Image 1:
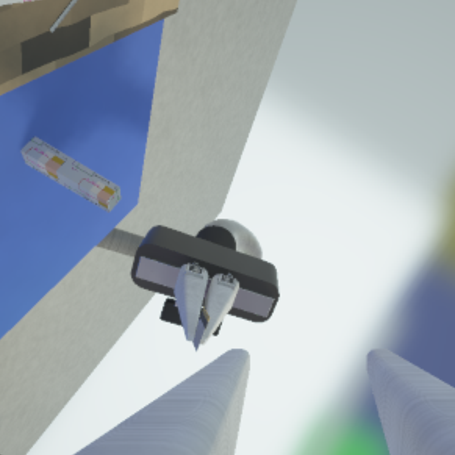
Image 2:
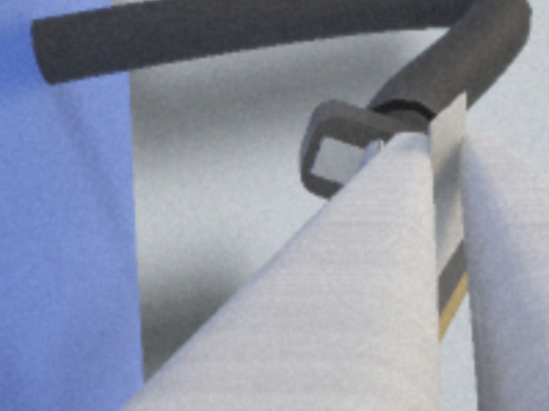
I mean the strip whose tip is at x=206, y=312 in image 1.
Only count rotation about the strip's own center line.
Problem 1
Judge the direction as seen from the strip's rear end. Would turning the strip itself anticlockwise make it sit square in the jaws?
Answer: Yes
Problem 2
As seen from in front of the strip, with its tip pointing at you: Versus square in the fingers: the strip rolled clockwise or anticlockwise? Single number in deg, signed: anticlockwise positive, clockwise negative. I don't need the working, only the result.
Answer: 17.4
